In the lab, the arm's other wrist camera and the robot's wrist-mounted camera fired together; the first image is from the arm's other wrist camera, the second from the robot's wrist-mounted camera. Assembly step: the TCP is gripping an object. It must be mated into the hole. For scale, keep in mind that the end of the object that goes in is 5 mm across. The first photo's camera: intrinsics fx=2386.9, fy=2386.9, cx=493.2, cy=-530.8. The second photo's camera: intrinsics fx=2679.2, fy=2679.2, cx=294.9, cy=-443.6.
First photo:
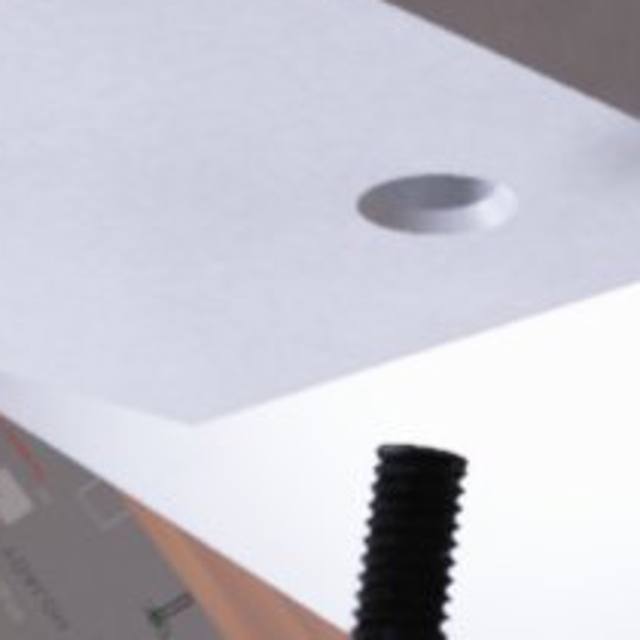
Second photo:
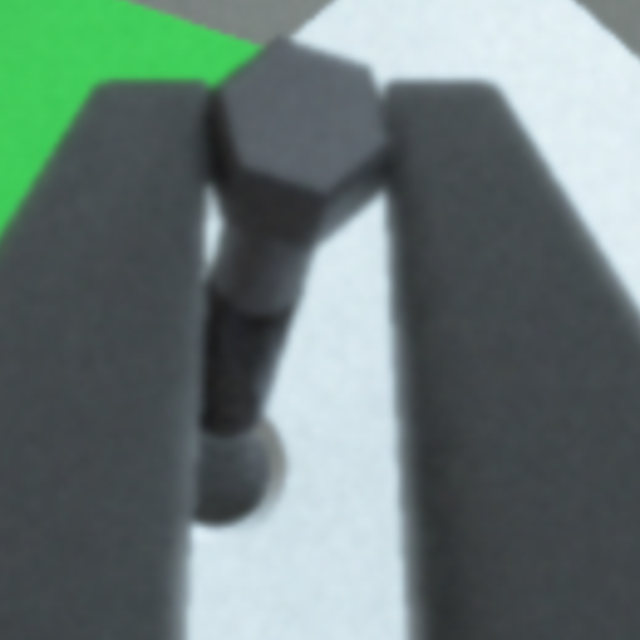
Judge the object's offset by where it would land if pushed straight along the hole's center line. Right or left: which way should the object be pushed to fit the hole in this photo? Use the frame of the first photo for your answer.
It should be pushed to the right.
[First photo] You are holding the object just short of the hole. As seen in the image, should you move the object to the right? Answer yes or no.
Yes
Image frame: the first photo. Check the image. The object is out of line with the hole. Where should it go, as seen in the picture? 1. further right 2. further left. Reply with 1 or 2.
1
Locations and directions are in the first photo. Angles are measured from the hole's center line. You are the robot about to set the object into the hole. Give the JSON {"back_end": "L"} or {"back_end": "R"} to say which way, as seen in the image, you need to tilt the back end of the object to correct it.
{"back_end": "R"}
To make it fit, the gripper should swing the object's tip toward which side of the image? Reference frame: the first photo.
Left
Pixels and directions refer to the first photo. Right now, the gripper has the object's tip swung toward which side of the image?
Right
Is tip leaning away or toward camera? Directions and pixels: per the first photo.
toward
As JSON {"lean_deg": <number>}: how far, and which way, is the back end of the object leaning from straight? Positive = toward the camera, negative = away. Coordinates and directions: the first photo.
{"lean_deg": -6}
